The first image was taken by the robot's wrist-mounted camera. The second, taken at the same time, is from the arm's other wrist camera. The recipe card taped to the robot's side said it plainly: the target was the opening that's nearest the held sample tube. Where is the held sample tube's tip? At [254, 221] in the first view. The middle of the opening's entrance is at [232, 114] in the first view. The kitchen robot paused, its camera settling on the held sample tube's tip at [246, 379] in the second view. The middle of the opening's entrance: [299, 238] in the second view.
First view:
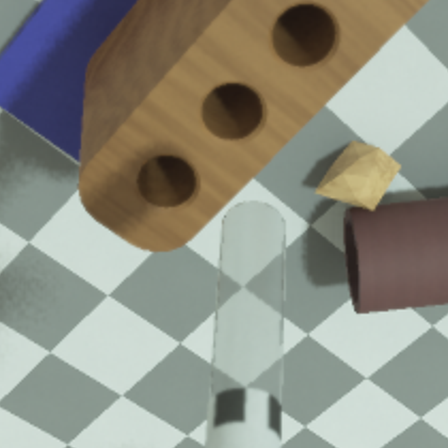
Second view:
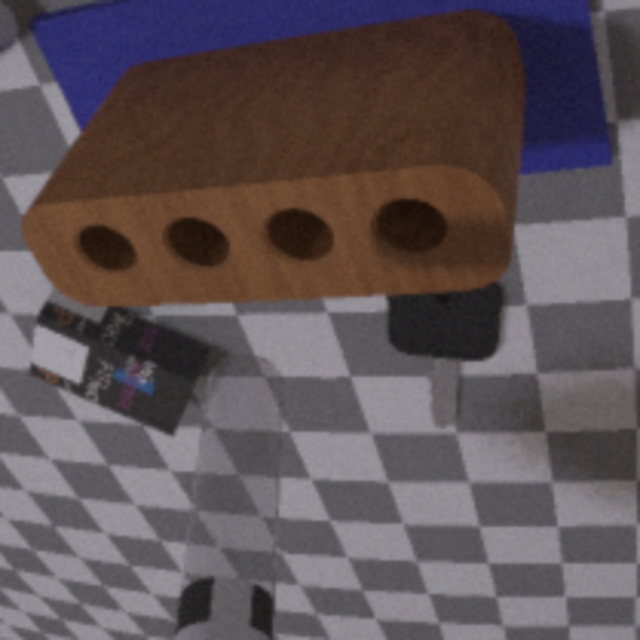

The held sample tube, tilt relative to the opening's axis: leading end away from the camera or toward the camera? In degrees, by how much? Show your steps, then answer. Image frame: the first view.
Leading end at [254, 221]
30 mm back along its center line: [246, 375]
If it were straight, that would be at [274, 340]
The difference has a component of 34.9 px away from the camera
At about 5.5 px/mm, that's 34.9 / 5.5 = 6.3 mm
Its rear end leans asin(6.3 / 30) = 12° that way, so its leading end points toward the camera
So: toward, 12 deg

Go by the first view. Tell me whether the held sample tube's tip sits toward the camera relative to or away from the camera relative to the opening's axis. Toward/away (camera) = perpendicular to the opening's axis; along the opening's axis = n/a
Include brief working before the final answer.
The first view: leading end at [254, 221], opening at [232, 114]
The second view: leading end at [246, 379], opening at [299, 238]
Let g be the gap along the axis, d the offset away from the first view's camera, and s the offset to the right in the first view
s ≈ 0.6 mm
In the first view it looks 16.7 mm out along the axis: 0.45 g + 0.89 d = 16.7
In the second view it looks 20.3 mm out along the axis: 0.7 g - 0.71 d - 0.09 s = 20.3
Solving: g = 31.8 mm, d = 2.7 mm
So: away

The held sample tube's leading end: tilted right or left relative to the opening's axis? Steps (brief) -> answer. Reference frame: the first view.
Leading end at [254, 221]
30 mm back along its center line: [246, 375]
If it were straight, that would be at [274, 340]
The difference has a component of 34.1 px left
At about 7.19 px/mm, that's 34.1 / 7.19 = 4.7 mm
Its rear end leans asin(4.7 / 30) = 9° that way, so its leading end points right
So: right
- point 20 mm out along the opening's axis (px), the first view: [241, 170]
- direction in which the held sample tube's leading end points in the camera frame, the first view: [0.02, -0.83, 0.56]
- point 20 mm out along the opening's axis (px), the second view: [266, 329]
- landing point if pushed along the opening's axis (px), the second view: [302, 226]
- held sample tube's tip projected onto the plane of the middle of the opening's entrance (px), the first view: [237, 127]
